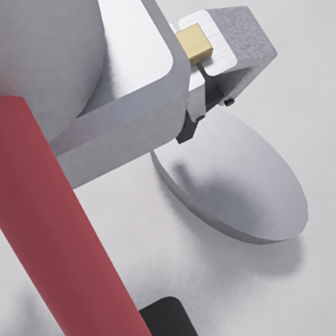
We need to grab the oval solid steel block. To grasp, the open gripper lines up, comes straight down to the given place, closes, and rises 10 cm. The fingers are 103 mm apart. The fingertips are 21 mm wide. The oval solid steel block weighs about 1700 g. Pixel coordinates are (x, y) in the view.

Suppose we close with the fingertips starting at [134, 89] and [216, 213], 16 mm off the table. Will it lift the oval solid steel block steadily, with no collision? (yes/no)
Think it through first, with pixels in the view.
Way in: a finger hits the oval solid steel block at [211, 215].
Answer: no
